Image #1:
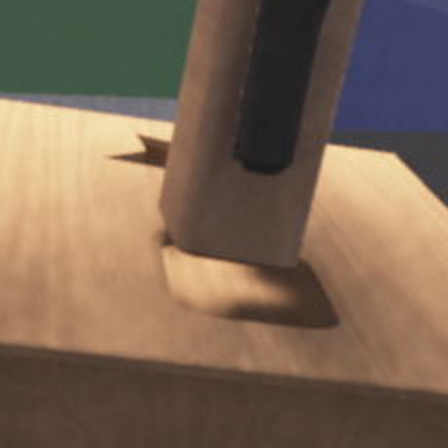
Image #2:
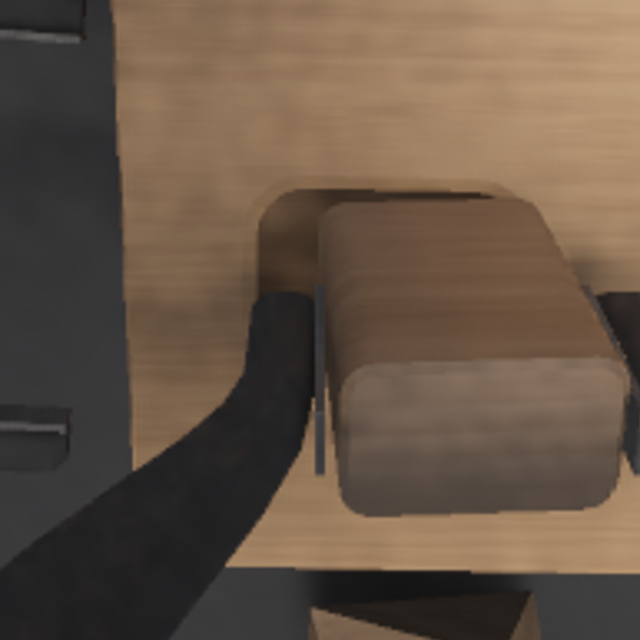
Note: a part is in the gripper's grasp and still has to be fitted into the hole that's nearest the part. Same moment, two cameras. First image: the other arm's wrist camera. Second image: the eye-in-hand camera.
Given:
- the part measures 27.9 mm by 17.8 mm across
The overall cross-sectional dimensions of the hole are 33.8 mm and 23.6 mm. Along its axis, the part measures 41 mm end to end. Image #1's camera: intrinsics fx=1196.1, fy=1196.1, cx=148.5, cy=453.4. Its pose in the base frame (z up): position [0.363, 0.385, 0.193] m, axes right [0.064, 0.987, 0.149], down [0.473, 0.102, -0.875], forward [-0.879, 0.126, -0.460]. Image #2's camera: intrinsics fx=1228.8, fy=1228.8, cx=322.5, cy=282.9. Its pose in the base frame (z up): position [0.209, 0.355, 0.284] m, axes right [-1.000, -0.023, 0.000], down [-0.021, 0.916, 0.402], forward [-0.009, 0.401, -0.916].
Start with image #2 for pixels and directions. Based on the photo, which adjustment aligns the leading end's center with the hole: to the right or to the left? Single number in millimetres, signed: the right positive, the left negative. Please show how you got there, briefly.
Leading end at (428, 263), hole at (387, 278)
Gap along the axis ≈ 3.4 mm
Pushed straight in, it lands at (426, 253)
Its miss has a component of 42.7 px to the right
Scale that way ≈ 7.75 px/mm
Offset = 42.7 / 7.75 = 5.5 mm
Answer: -5.5
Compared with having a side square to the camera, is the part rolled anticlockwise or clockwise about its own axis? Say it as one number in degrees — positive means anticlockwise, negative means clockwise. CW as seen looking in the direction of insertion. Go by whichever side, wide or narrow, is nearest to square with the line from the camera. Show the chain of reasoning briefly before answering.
Across its leading end, its midline runs from (324, 265) to (531, 260)
Square to the camera, that would run from (329, 293) to (528, 231)
So it's rolled about 18° clockwise
Answer: -18
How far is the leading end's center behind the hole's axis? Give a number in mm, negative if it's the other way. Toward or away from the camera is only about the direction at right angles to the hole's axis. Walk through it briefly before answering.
Image #2: leading end at (428, 263), hole at (387, 278)
Image #1: leading end at (222, 239), hole at (247, 274)
Let g be the gap along the axis, d the offset away from image #2's camera, and s the offset to the right in image #2
s ≈ 5.5 mm
In image #2 it looks -1.3 mm out along the axis: 0.4 g + 0.92 d - 0.04 s = -1.3
In image #1 it looks 4.4 mm out along the axis: 0.95 g + 0.12 d + 0.29 s = 4.4
Solving: g = 3.3 mm, d = -2.6 mm
Answer: -2.6
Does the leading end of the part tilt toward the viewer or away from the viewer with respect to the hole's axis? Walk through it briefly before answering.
If it were straight, the part would be seen about 23° from end-on
It's seen about 27° from end-on
Its tail end leans 27 - 23 = 4° away from the viewer, so its leading end points toward the viewer
Answer: toward
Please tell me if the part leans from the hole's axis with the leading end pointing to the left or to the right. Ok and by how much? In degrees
left, 3°
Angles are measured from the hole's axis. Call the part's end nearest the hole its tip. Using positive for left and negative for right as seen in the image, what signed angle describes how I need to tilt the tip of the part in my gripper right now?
-3°
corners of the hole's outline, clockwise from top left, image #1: (159, 228), (305, 247), (350, 328), (177, 307)
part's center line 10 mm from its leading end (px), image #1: (237, 171)
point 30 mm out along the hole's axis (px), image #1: (289, 63)
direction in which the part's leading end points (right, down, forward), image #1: [-0.19, 0.90, 0.40]
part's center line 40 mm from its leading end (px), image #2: (483, 439)
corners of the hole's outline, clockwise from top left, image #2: (257, 189), (524, 195), (509, 362), (256, 356)
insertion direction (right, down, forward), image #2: [0.00, -0.40, 0.92]
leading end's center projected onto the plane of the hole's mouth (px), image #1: (218, 260)
